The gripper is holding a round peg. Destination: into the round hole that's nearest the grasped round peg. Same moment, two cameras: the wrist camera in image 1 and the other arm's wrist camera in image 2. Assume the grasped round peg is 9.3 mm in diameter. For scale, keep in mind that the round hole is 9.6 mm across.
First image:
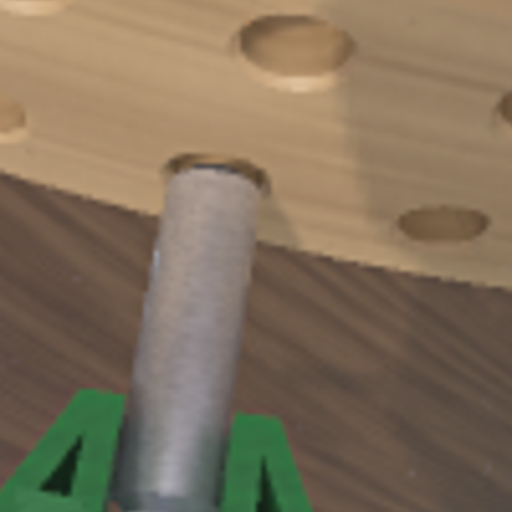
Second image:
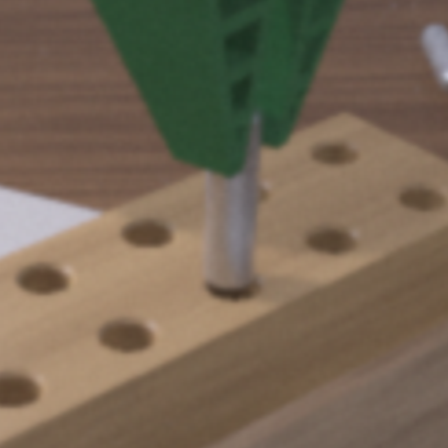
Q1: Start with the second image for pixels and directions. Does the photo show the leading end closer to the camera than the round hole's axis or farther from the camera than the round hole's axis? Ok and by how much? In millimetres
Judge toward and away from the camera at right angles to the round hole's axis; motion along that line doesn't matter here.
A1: Farther, 0.7 mm
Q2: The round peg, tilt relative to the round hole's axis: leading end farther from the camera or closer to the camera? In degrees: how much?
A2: Farther, 1°
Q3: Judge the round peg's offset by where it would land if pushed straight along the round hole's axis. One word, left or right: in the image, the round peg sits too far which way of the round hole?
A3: left
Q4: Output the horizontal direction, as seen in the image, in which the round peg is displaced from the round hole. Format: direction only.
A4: left
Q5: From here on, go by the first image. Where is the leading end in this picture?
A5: [216, 177]
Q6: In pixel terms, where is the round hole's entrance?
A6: [216, 181]
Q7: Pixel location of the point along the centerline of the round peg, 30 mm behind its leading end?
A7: [171, 459]
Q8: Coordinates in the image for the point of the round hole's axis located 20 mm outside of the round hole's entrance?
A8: [187, 359]
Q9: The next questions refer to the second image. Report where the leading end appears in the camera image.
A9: [229, 281]
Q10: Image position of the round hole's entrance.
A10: [234, 284]
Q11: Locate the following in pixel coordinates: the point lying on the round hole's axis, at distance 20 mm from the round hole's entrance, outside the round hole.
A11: [235, 188]
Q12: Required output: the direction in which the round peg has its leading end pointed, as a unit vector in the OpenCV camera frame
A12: [-0.01, 0.78, 0.62]
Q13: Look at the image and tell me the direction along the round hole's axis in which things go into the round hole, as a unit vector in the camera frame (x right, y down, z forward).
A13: [0.02, 0.80, 0.60]
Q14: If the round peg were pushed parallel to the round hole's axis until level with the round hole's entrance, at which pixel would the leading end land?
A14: [229, 282]
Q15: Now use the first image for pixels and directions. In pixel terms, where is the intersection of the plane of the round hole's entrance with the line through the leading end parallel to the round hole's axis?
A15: [216, 175]
